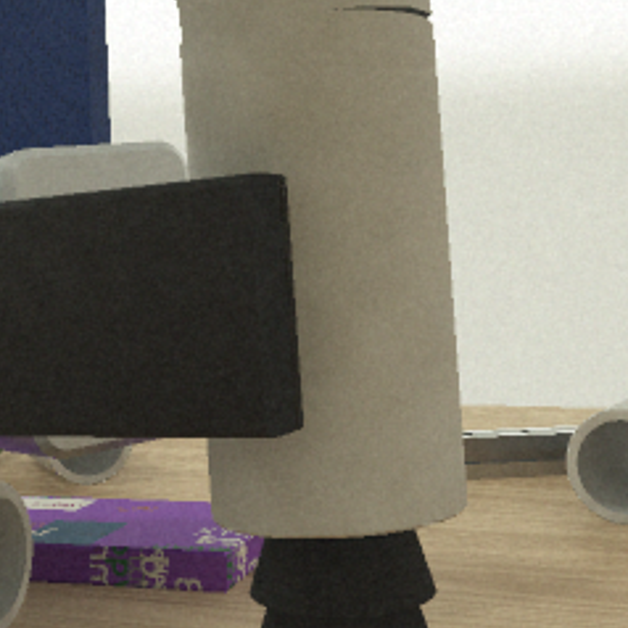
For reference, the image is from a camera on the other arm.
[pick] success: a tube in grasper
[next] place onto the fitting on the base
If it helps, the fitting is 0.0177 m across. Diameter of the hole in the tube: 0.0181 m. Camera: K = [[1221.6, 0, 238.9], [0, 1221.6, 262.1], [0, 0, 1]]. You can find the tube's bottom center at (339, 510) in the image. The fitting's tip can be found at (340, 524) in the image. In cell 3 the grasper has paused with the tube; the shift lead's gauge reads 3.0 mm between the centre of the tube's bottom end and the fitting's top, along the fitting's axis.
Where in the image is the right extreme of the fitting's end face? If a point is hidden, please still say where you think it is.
(413, 523)
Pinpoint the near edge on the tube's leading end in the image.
(339, 538)
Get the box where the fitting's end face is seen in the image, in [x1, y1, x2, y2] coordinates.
[268, 509, 413, 541]
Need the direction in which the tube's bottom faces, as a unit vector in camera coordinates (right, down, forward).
[0.07, 1.00, -0.01]
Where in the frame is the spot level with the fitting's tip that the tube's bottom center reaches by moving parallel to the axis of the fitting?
(340, 544)
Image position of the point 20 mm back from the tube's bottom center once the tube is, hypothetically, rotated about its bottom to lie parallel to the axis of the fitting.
(331, 285)
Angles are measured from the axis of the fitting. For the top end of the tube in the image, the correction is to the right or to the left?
right
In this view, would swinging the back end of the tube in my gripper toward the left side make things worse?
Yes
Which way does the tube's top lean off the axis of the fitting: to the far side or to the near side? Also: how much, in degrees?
1 degree to the far side
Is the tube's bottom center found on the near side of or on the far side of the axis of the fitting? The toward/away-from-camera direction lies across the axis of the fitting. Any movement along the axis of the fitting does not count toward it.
Near side
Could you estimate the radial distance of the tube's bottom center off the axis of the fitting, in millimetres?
8
